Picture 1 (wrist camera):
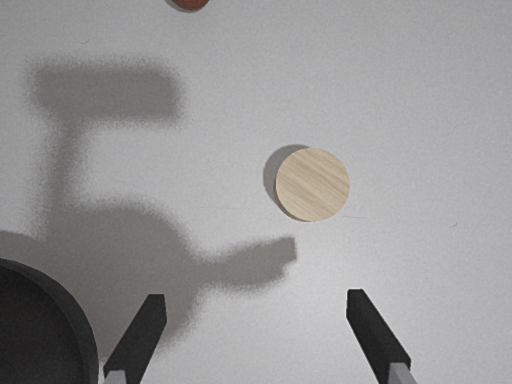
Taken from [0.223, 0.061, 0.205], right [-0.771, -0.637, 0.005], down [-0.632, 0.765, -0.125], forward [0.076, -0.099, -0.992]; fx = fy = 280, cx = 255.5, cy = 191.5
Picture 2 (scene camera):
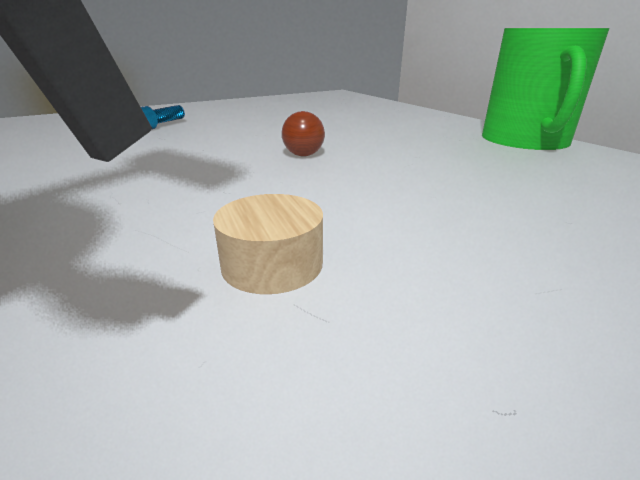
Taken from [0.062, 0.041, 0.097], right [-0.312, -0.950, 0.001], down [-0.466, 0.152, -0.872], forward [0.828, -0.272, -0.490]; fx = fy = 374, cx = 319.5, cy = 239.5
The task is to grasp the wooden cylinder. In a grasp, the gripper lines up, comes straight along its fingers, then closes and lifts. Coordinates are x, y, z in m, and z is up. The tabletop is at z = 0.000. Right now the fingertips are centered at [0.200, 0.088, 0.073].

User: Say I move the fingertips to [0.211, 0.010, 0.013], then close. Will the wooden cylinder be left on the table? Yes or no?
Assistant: No

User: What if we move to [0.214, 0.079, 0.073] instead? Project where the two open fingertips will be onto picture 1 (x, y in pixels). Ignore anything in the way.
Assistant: [156, 273] and [333, 269]

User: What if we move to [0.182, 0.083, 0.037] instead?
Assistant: [215, 304] and [357, 300]

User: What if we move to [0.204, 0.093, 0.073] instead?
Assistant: [152, 311] and [332, 306]
